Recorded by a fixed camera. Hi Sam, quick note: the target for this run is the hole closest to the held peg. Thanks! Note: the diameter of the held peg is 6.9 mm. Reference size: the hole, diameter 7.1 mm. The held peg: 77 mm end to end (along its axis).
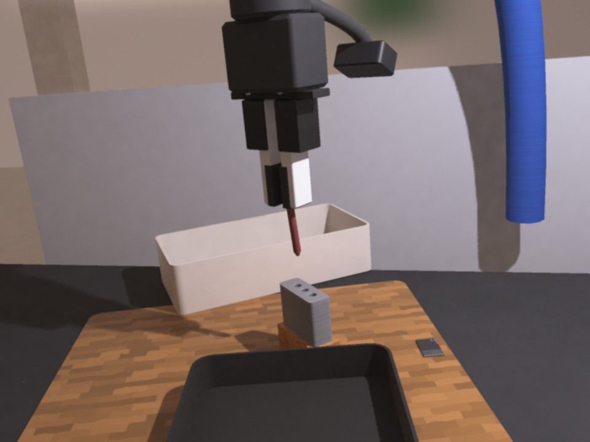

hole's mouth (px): [297, 285]
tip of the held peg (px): [298, 255]
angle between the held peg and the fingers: 5.4°
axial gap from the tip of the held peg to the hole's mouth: 29.0 mm
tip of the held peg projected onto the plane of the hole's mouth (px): [300, 286]

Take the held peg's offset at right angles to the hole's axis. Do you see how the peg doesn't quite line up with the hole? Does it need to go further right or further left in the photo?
It needs to go further left.

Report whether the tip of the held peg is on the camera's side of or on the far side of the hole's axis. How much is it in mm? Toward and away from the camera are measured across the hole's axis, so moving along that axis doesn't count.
Unclear from this view: somewhere between 8.0 mm to the camera's side and 2.0 mm to the far side. A closer look or another angle would help.

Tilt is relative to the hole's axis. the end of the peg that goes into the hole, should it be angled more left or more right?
left

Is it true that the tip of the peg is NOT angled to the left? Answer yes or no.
yes
